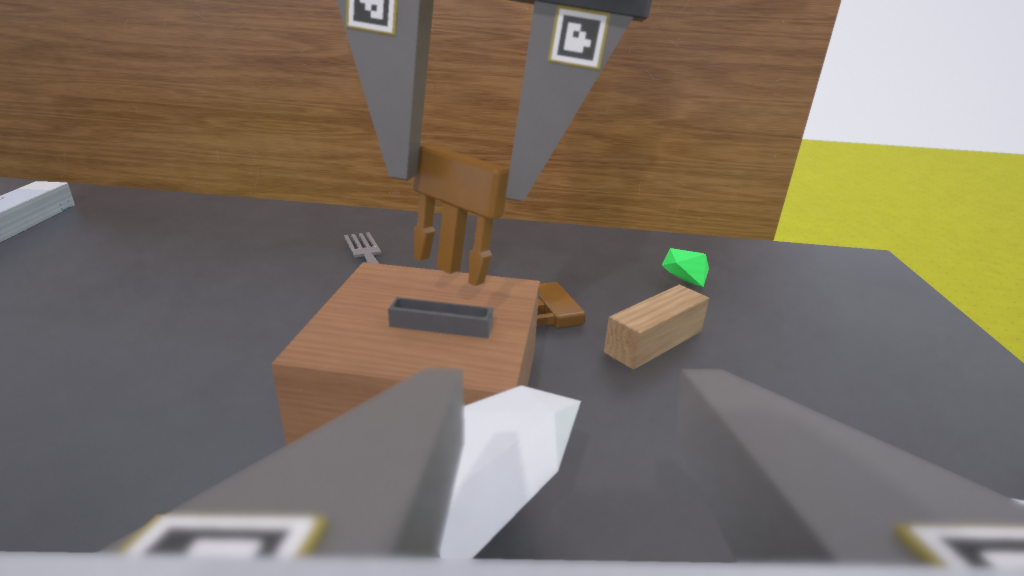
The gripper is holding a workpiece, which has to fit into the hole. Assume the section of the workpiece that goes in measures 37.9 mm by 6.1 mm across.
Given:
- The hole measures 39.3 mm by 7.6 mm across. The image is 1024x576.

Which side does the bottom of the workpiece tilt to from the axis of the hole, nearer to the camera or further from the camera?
Nearer
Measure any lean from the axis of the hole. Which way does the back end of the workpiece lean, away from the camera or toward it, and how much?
Away from the camera, 3 degrees.
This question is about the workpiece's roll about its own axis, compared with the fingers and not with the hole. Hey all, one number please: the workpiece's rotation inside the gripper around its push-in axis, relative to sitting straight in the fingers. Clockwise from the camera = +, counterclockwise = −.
29°
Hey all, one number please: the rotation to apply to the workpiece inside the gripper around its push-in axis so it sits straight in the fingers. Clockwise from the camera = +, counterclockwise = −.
-29°
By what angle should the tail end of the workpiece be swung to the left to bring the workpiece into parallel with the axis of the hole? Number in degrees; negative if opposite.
6
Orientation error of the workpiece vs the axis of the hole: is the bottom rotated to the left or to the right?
Left
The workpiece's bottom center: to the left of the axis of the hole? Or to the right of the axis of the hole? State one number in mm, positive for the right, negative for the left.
3.1
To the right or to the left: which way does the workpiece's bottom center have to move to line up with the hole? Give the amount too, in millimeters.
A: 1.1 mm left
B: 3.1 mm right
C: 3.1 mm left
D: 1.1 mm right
C
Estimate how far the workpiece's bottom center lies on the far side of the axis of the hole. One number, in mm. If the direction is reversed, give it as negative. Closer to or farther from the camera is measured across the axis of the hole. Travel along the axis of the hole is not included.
2.6
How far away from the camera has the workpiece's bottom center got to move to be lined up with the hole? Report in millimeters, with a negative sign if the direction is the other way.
-2.6
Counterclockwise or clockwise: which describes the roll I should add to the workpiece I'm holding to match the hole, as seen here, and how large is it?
Counterclockwise, 29°.
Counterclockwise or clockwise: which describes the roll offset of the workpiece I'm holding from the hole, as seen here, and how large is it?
Clockwise, 29°.
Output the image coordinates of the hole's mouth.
x=441, y=307
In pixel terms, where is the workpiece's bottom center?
x=448, y=270
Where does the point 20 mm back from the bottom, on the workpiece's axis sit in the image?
x=453, y=223
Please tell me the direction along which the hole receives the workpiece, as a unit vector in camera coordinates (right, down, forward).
[-0.04, 0.88, 0.47]
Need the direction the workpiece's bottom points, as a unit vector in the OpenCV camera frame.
[-0.15, 0.90, 0.40]
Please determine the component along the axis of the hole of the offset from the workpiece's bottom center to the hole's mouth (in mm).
16.1
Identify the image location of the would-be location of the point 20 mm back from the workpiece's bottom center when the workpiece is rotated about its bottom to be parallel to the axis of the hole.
x=448, y=223
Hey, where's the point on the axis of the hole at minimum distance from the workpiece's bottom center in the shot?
x=440, y=272
